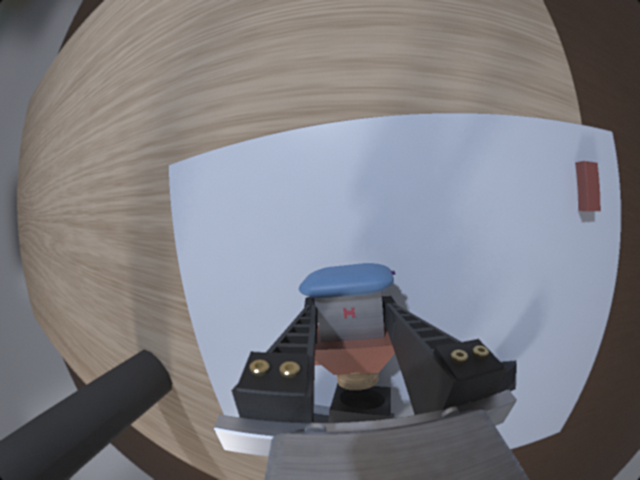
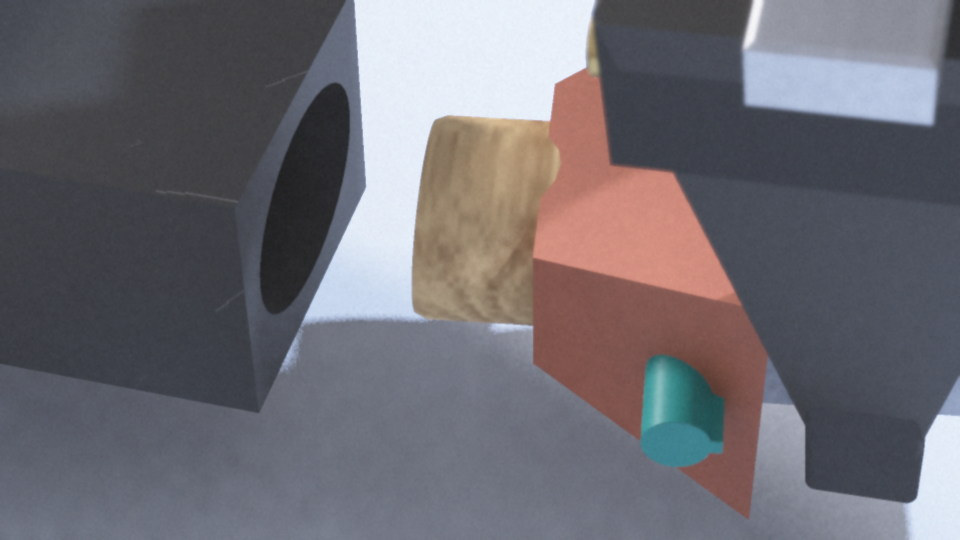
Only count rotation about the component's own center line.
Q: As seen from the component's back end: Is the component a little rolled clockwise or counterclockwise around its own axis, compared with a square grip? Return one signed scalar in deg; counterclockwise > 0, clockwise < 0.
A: -11
